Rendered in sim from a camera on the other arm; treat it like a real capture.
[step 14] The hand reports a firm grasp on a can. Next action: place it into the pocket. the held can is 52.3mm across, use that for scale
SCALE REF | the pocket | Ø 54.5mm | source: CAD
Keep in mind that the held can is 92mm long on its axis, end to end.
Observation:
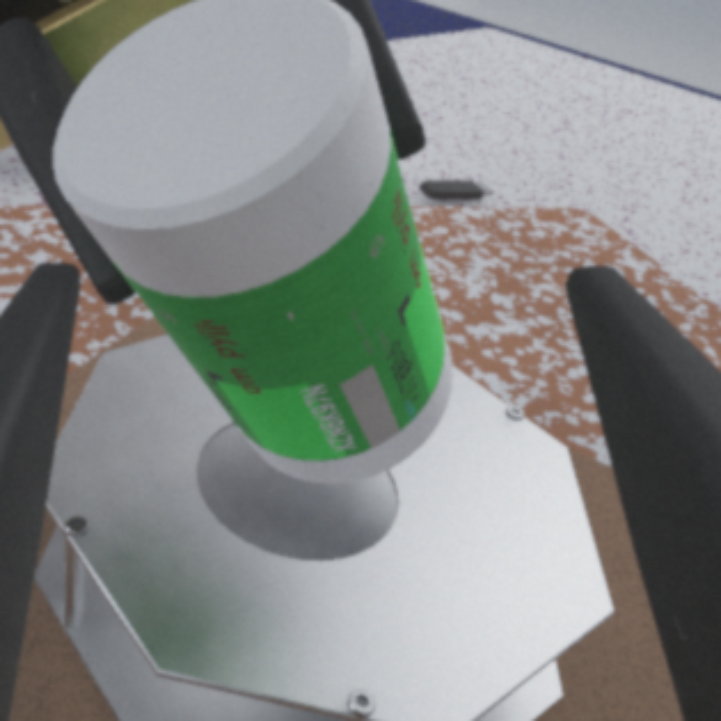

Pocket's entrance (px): (297, 479)
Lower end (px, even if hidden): (342, 385)
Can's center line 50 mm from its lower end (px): (279, 258)
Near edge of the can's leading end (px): (339, 478)
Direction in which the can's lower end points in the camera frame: [0.35, 0.55, 0.76]
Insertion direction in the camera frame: [-0.13, 0.82, 0.55]
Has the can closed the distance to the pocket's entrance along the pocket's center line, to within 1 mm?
No
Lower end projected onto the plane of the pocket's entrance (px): (315, 486)
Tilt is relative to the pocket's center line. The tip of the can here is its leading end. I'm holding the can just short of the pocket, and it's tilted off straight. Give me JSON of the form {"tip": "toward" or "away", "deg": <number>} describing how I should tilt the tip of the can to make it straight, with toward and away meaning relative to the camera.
{"tip": "toward", "deg": 28}
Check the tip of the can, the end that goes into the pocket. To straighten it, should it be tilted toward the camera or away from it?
Toward the camera
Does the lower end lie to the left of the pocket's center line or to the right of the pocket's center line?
Right
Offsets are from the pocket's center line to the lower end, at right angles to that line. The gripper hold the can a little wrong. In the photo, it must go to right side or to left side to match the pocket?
Left side
